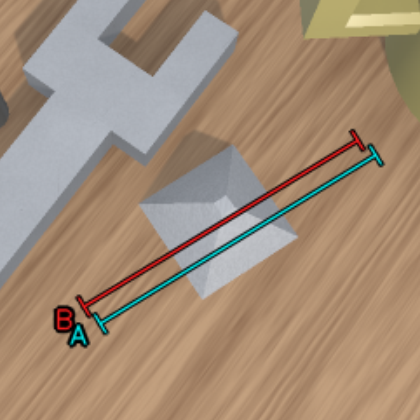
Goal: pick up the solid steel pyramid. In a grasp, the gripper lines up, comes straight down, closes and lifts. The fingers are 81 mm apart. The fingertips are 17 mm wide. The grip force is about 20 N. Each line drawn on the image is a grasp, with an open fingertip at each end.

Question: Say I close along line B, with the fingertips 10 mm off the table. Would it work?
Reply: No.
